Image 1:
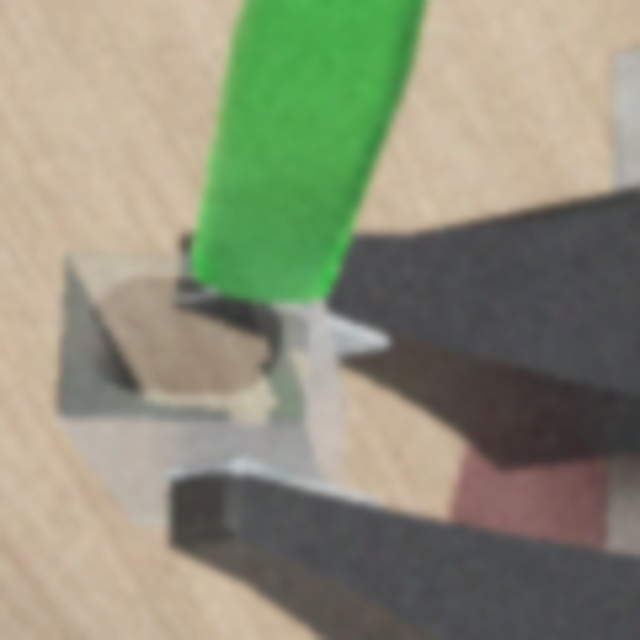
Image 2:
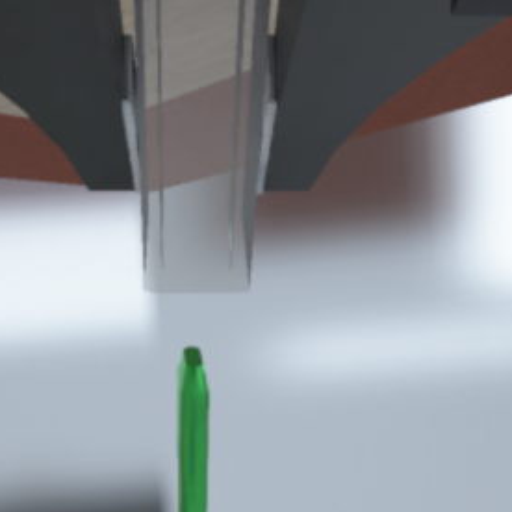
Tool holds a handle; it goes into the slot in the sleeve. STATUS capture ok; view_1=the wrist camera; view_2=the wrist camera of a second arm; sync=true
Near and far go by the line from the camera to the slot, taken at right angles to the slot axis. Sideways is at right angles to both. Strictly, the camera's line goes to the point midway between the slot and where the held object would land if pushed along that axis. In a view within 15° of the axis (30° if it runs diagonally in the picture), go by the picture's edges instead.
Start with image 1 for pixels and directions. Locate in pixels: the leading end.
(257, 284)
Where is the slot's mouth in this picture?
(184, 335)
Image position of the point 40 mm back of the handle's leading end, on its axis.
(317, 71)
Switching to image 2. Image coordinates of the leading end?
(193, 356)
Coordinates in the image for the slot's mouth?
(196, 252)
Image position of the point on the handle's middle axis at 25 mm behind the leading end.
(192, 497)
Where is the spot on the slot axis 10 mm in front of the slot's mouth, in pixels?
(194, 313)
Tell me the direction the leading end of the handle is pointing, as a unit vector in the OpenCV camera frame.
[0.01, -0.82, -0.57]
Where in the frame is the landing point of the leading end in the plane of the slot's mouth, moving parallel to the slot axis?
(194, 281)
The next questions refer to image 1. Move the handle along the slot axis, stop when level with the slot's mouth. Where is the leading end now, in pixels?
(273, 334)
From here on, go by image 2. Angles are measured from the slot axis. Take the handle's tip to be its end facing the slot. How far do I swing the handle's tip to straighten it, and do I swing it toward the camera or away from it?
10.5°, toward the camera
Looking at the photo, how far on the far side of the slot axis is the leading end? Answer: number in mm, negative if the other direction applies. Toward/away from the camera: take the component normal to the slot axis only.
-6.8
